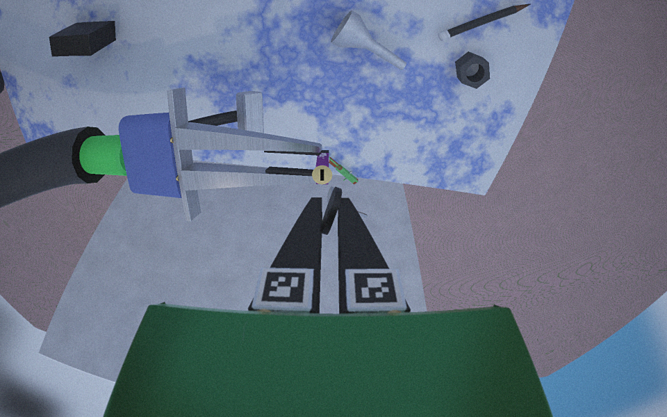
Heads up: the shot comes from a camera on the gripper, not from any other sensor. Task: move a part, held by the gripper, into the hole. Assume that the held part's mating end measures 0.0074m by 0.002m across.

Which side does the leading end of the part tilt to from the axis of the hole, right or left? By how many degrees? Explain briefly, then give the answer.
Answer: Leading end at [330, 191]
30 mm back along its center line: [330, 205]
If it were straight, that would be at [330, 214]
The difference has a component of 0.3 px right
At about 1.96 px/mm, that's 0.3 / 1.96 = 0.2 mm
Its back end leans asin(0.2 / 30) = 0° that way
Answer: 0°
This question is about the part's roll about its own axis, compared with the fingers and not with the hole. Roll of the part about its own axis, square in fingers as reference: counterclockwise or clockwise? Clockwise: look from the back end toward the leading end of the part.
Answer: Clockwise
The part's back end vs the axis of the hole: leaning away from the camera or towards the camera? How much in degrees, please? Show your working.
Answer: Leading end at [330, 191]
30 mm back along its center line: [330, 205]
If it were straight, that would be at [330, 214]
The difference has a component of 8.5 px towards the camera
At about 1.76 px/mm, that's 8.5 / 1.76 = 4.8 mm
Its back end leans asin(4.8 / 30) = 9° that way, so its leading end points away from the camera
Answer: 9° towards
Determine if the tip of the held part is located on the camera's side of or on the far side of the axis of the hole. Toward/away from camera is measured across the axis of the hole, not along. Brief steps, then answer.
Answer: Leading end at [330, 191], hole at [322, 174]
Gap along the axis ≈ 23.8 mm
Pushed straight in, it lands at [330, 177]
Its miss has a component of 2.1 px away from the camera
Scale that way ≈ 1.41 px/mm
Offset = 2.1 / 1.41 = 1.5 mm
Answer: Far side
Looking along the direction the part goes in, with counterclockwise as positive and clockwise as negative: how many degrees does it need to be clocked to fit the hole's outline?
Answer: 19°
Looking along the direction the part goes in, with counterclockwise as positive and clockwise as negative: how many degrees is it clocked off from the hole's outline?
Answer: -19°
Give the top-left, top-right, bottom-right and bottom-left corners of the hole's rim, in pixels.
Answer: [320, 169], [324, 169], [324, 180], [320, 180]
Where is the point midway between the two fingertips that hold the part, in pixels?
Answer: [330, 210]
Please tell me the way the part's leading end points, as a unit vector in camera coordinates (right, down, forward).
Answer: [-0.02, -0.30, 0.95]
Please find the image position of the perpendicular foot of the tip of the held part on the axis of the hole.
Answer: [321, 188]
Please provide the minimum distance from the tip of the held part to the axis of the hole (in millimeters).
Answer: 5.7
